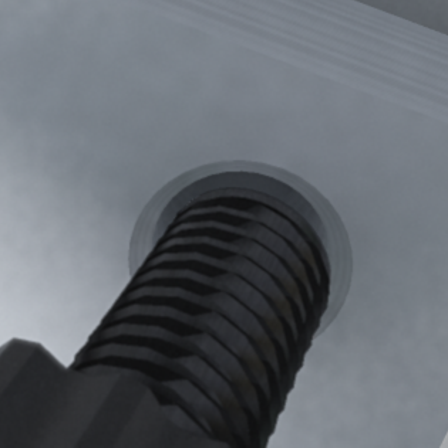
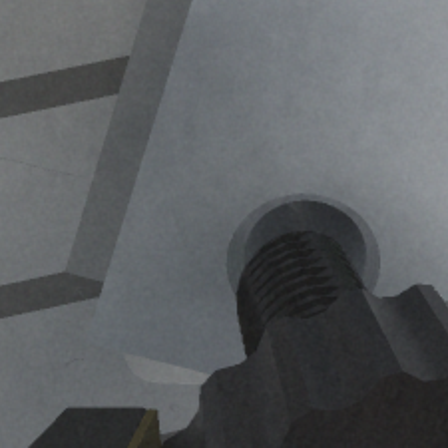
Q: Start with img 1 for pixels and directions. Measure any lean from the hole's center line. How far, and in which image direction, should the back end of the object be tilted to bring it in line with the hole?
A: 17° to the right
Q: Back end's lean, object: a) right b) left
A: b
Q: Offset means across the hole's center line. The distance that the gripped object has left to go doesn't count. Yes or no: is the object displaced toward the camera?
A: Yes
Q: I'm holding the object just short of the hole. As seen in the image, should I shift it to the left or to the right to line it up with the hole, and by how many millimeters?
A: To the left, 0.9 mm
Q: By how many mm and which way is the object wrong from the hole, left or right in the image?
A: 0.9 mm right
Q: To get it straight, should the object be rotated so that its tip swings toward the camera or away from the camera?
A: Away from the camera
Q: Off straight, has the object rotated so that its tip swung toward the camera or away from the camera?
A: Toward the camera
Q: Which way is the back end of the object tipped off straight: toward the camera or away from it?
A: The back end is tipped away from the camera.
